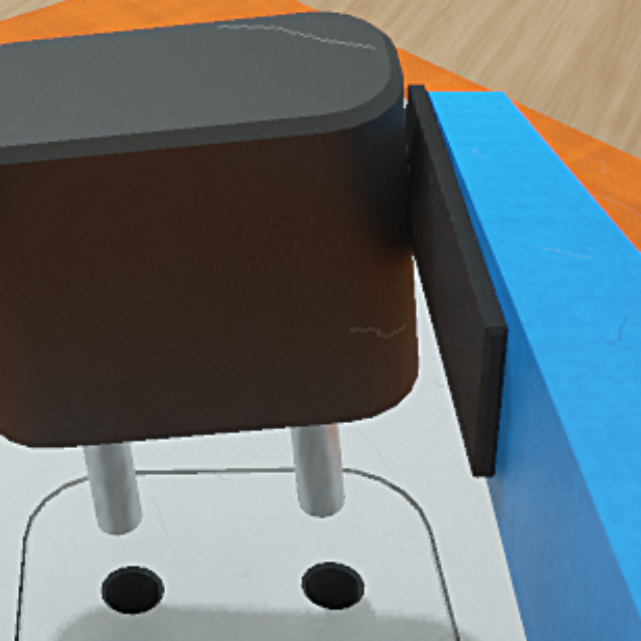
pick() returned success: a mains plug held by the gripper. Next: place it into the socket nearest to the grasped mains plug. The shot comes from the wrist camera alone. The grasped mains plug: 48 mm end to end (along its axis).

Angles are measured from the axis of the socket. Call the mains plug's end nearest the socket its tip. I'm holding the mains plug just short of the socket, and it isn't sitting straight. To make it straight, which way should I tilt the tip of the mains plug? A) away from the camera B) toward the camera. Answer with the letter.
B

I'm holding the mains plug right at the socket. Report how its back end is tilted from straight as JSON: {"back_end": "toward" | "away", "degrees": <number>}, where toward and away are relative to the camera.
{"back_end": "toward", "degrees": 5.7}

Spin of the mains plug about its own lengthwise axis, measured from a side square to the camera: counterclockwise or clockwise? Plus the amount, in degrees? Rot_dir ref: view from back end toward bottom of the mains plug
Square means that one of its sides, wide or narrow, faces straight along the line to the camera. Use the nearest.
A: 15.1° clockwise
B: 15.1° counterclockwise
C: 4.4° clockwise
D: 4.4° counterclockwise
C

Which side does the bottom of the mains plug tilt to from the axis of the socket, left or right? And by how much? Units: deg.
Right, 6.4°

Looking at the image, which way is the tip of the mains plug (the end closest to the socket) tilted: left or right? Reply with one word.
right

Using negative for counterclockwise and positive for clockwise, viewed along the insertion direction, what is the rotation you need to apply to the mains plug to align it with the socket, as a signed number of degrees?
-1.7°

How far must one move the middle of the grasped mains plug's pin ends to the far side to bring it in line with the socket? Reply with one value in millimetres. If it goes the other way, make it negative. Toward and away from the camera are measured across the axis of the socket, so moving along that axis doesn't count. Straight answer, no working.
-1.5

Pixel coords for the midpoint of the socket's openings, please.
(232, 587)

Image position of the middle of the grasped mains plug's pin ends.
(220, 511)

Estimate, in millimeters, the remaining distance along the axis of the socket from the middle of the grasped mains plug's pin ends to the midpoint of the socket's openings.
7.7 mm

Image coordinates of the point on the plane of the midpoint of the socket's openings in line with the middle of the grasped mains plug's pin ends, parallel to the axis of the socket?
(219, 575)

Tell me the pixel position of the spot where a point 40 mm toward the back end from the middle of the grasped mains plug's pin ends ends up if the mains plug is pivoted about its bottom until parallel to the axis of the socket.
(226, 136)

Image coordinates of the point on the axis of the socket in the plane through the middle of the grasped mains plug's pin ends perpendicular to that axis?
(234, 523)

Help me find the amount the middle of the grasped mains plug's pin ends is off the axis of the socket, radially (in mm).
1.9 mm
